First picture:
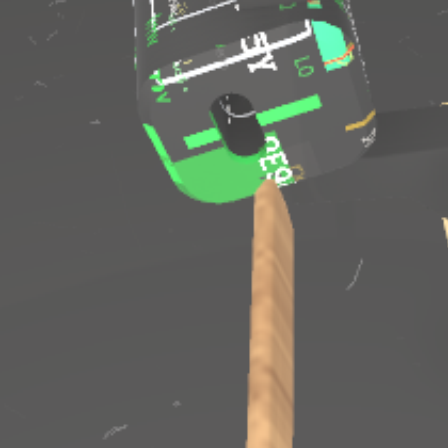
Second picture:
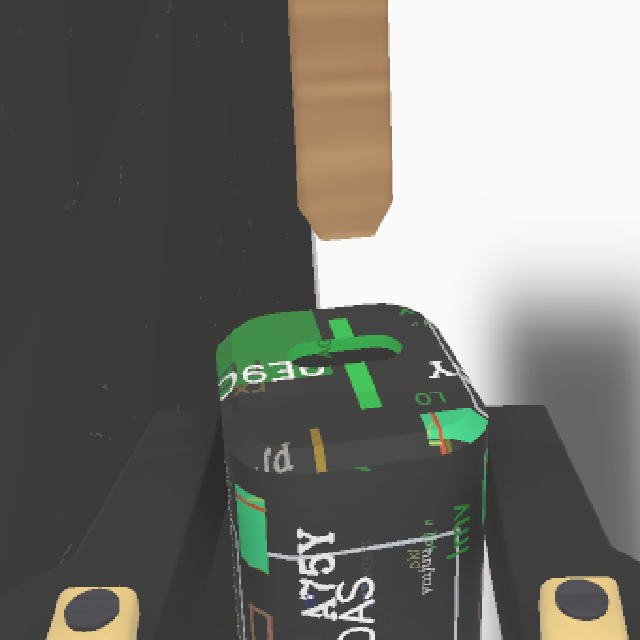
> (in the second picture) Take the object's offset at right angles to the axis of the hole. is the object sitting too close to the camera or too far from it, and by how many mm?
too close to the camera, 4.3 mm
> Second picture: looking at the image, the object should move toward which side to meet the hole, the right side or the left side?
the left side
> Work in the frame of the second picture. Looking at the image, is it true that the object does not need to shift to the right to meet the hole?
Yes
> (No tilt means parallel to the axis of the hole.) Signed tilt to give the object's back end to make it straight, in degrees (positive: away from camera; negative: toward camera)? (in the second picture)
-6.4°
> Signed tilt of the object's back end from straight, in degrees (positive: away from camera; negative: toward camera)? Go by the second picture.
+6.4°
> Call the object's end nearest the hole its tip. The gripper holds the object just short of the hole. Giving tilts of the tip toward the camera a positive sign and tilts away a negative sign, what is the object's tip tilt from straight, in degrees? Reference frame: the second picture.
+6.4°
